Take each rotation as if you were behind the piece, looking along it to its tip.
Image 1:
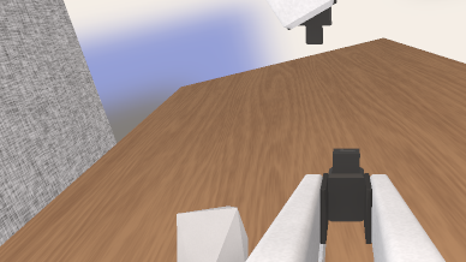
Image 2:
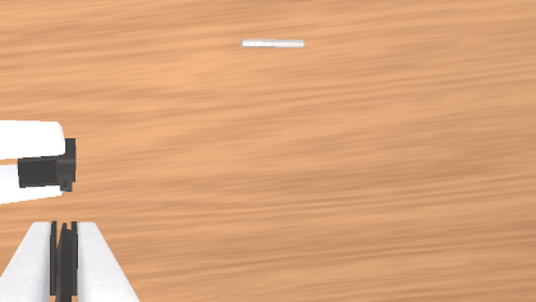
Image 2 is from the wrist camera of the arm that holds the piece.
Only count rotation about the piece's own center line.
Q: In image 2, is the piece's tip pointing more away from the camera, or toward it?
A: Away
